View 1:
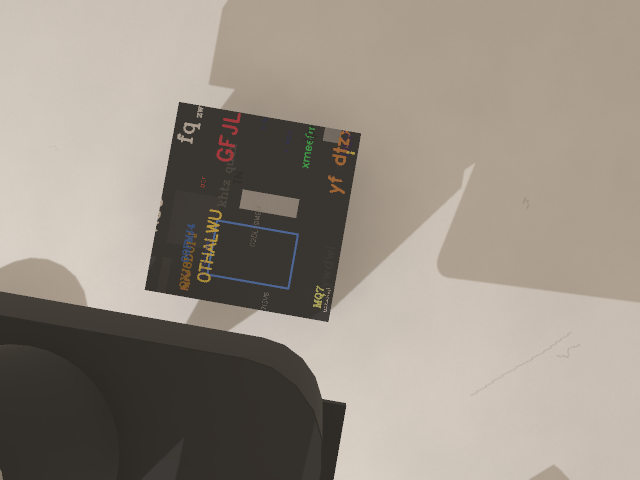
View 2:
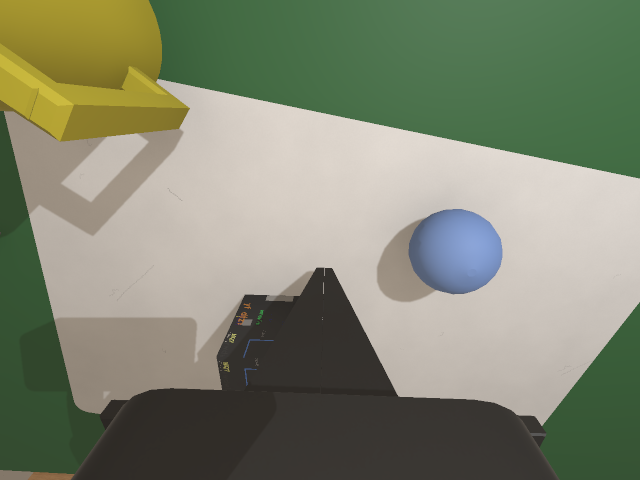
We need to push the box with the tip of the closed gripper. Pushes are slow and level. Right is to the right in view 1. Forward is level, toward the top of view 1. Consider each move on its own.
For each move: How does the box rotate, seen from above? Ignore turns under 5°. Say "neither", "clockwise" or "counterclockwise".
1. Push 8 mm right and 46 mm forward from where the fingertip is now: clockwise
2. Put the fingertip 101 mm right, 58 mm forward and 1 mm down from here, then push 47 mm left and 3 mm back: neither
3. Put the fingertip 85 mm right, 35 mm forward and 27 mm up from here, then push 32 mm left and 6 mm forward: clockwise
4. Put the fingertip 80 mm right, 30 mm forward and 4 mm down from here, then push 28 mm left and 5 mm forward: clockwise
